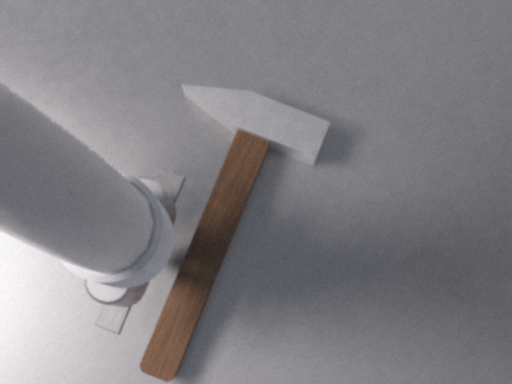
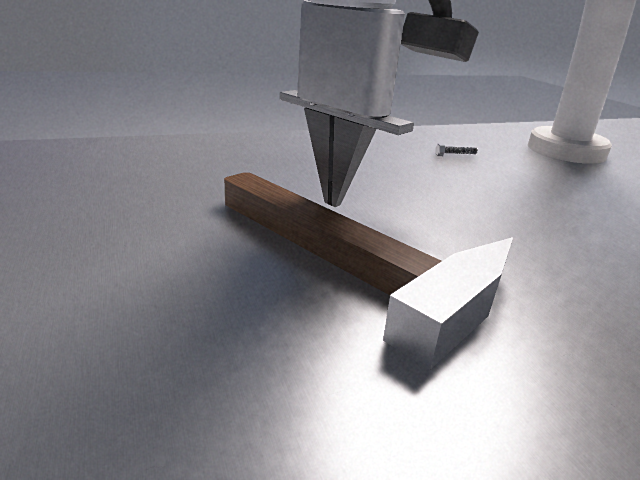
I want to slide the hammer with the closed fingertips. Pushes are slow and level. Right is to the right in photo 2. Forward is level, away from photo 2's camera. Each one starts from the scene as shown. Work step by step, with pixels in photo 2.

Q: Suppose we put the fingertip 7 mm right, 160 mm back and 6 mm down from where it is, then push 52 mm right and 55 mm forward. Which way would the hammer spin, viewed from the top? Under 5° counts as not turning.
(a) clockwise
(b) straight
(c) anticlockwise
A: Center of mass: [438, 288]
Path: [355, 360] to [440, 296]
Looking along the push, its line passes 1 mm right of the center of mass.
That leaves almost no lever to turn it.
Answer: b

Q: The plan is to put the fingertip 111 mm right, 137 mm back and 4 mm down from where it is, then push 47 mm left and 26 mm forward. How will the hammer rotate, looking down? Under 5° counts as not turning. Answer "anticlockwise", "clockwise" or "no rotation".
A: Center of mass: [438, 288]
Path: [556, 336] to [452, 300]
Looking along the push, its line passes 1 mm left of the center of mass.
That leaves almost no lever to turn it.
Answer: no rotation

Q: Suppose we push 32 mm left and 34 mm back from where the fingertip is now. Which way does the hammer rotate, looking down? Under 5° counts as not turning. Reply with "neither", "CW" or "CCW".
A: Center of mass: [438, 288]
Path: [332, 204] to [287, 221]
Looking along the push, its line passes 114 mm right of the center of mass.
Pushing on the right turns it counterclockwise.
Answer: CCW
